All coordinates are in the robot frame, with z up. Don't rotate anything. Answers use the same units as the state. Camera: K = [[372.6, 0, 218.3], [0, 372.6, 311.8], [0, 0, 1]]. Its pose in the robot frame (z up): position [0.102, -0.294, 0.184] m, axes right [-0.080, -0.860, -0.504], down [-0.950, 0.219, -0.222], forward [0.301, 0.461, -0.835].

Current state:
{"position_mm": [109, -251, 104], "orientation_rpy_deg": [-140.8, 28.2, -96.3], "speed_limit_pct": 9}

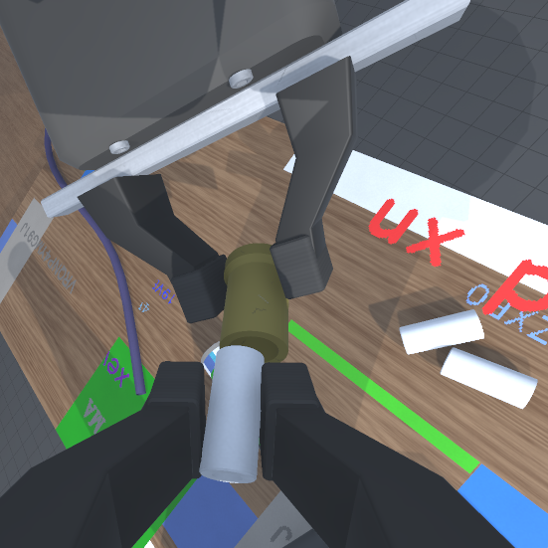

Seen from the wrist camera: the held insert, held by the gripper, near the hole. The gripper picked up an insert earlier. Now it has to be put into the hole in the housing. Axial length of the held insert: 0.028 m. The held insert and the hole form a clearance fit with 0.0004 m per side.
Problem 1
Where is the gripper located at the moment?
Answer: [109, -251, 104]

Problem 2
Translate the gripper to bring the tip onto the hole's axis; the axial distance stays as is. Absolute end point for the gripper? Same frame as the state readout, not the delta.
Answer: [108, -254, 103]

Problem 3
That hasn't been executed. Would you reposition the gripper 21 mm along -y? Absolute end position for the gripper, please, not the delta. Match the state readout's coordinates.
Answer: [109, -272, 104]
